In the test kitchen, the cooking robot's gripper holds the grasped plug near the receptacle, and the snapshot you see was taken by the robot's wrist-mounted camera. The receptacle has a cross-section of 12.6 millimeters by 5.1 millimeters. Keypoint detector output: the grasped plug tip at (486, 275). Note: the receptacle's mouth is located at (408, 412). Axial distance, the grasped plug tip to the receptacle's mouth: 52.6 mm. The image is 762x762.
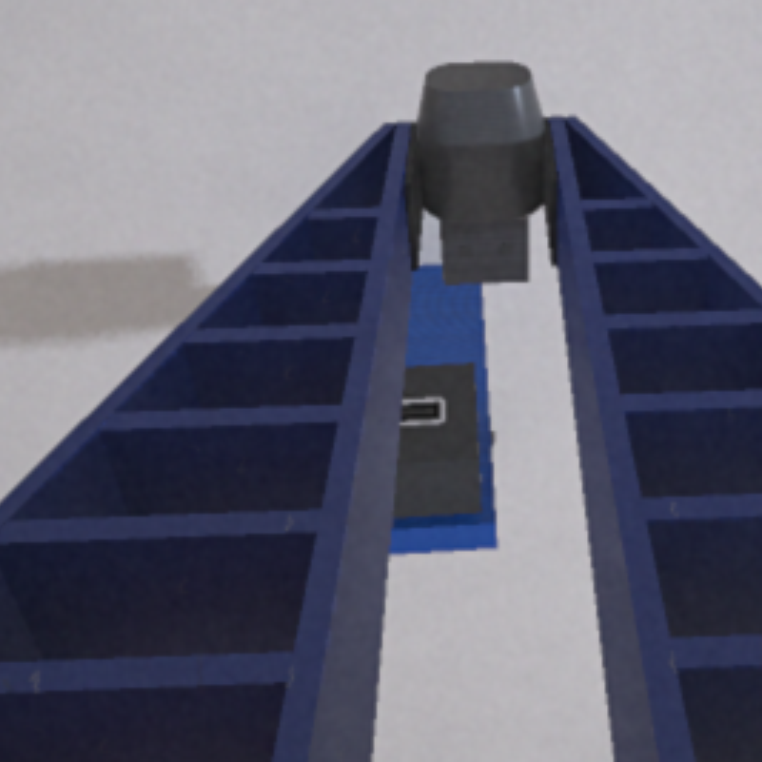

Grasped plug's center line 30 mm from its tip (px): (478, 77)
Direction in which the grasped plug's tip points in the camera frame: [0.03, 0.84, 0.54]
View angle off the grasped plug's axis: 54.0 deg
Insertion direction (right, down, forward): [0.03, 0.84, 0.54]
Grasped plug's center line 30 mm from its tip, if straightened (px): (478, 77)
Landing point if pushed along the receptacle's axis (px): (497, 525)
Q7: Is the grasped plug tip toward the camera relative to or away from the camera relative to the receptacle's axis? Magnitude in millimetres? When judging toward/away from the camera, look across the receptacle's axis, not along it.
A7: Toward, 29.1 mm
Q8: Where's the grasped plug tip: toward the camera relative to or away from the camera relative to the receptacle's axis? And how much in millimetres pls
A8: Toward, 29.1 mm
